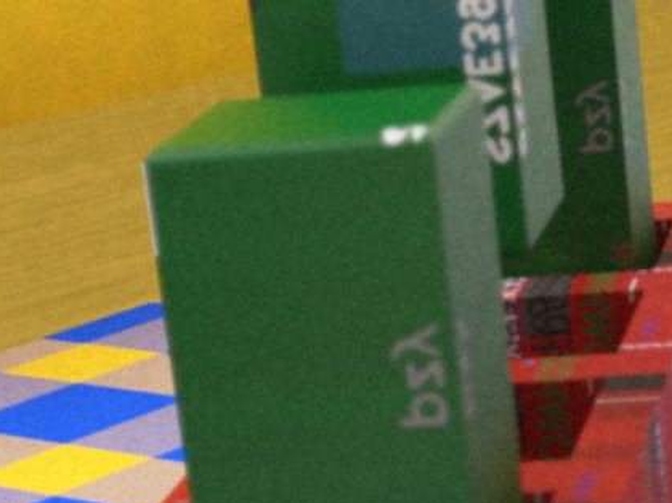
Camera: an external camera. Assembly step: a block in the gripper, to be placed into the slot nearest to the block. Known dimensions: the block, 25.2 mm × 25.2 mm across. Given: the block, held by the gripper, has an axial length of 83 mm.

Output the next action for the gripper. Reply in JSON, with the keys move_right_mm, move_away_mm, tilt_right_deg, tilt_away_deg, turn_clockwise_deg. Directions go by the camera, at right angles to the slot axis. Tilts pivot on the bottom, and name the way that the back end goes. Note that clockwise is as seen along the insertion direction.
{"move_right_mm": -0.4, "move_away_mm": -1.6, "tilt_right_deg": 0, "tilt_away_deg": 0, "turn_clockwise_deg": 0}

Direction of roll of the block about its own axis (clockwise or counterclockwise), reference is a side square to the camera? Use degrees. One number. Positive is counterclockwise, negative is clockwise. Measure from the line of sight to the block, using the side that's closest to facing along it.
-11.6

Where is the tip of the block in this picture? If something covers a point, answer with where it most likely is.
[428, 239]

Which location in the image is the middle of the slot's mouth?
[445, 424]

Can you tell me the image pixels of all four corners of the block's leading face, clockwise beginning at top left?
[342, 222], [554, 207], [523, 257], [294, 272]

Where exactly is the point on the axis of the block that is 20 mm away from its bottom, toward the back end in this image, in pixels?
[406, 47]

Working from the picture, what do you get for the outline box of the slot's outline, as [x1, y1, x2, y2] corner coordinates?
[271, 377, 606, 475]

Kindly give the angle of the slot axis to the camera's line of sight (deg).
74.5°

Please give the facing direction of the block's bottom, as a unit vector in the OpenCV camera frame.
[0.10, 0.94, 0.32]

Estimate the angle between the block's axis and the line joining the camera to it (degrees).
78.3°

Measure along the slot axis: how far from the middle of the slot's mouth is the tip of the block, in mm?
19.7 mm

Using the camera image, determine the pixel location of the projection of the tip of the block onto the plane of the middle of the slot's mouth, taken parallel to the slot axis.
[448, 420]

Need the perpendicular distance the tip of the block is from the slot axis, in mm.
1.7 mm
